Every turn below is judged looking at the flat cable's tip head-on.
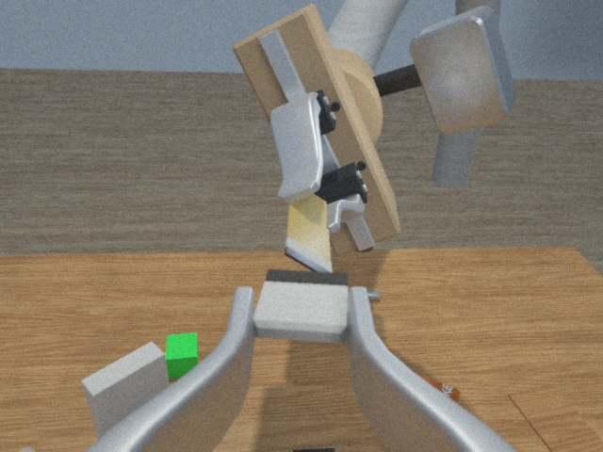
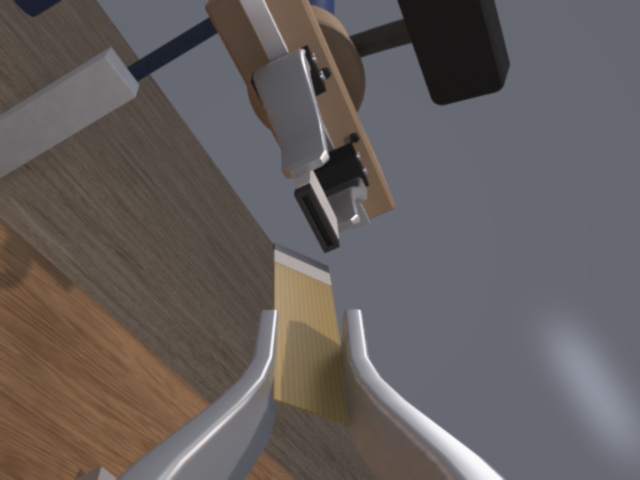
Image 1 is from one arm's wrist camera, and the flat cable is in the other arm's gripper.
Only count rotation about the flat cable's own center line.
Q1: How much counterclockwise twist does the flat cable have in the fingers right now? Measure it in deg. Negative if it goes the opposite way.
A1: +30
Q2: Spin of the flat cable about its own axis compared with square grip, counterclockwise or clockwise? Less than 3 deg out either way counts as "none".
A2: Counterclockwise
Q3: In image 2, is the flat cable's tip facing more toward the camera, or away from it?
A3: Away
